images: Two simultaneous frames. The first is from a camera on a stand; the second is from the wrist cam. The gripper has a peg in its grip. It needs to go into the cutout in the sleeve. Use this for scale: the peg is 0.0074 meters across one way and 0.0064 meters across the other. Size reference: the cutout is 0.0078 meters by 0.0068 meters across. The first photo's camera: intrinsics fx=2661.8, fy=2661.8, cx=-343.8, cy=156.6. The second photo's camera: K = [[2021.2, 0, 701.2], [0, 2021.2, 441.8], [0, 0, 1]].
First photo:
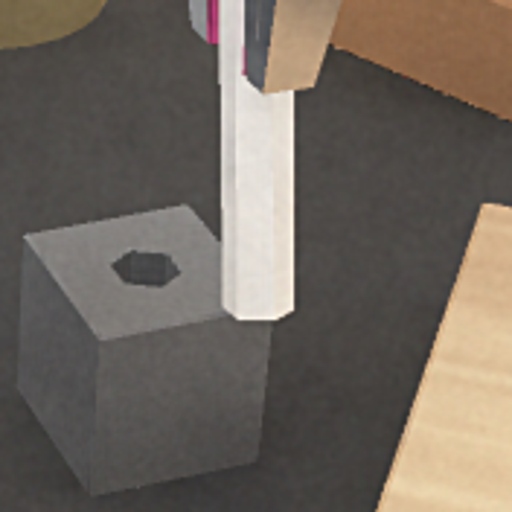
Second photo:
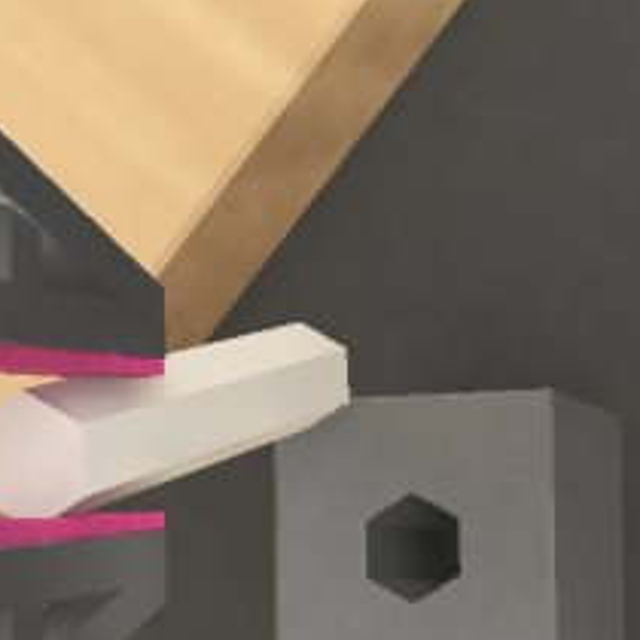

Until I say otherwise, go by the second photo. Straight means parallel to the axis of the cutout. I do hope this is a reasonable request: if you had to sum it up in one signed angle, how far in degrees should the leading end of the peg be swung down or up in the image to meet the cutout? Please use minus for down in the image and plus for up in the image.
-13°
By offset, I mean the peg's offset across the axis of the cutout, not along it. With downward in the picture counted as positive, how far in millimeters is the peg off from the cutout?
-10.2 mm
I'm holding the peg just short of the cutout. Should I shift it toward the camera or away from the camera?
I should shift it toward the camera.
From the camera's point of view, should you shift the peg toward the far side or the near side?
The near side
